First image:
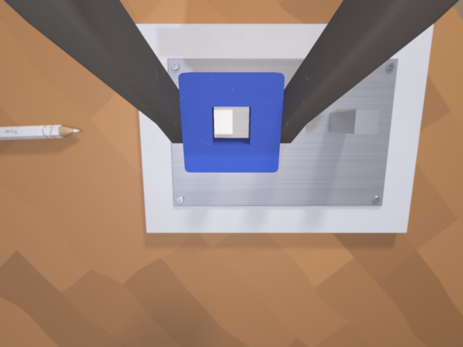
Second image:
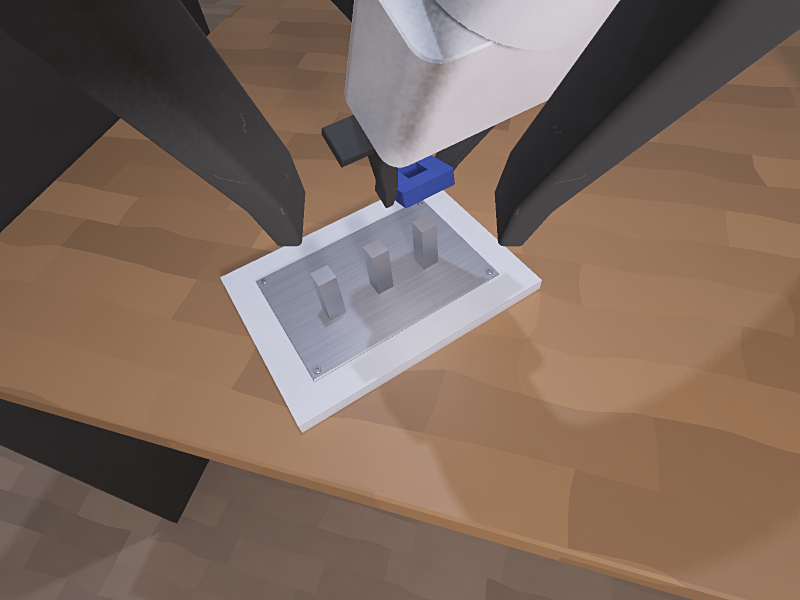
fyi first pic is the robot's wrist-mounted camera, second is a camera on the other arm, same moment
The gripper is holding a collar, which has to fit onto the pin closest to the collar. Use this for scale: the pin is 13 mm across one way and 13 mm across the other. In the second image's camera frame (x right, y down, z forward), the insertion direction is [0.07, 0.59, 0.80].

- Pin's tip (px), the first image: [220, 122]
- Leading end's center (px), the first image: [231, 120]
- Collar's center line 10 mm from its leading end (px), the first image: [231, 125]
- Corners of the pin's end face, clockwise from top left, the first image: [208, 109], [232, 109], [232, 133], [209, 133]
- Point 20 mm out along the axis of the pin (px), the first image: [219, 121]
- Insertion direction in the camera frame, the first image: [0.00, -0.18, 0.98]
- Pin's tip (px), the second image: [424, 223]
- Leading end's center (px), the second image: [415, 185]
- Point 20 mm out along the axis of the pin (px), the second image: [423, 201]
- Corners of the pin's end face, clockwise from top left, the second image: [411, 222], [426, 214], [437, 224], [422, 232]
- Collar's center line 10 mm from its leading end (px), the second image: [412, 171]
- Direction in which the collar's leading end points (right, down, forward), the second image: [0.17, 0.71, 0.68]
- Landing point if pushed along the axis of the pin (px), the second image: [417, 227]
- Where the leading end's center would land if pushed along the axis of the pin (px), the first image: [231, 121]
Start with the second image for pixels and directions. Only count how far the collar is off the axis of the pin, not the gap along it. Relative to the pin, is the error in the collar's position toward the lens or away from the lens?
Toward the lens
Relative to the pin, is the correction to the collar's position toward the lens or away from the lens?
Away from the lens
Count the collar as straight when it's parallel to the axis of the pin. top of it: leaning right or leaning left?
left
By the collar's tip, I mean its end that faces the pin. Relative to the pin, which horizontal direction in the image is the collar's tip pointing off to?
Right
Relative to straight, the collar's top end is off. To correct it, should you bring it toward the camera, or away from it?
toward
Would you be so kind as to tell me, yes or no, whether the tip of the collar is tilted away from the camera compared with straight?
No
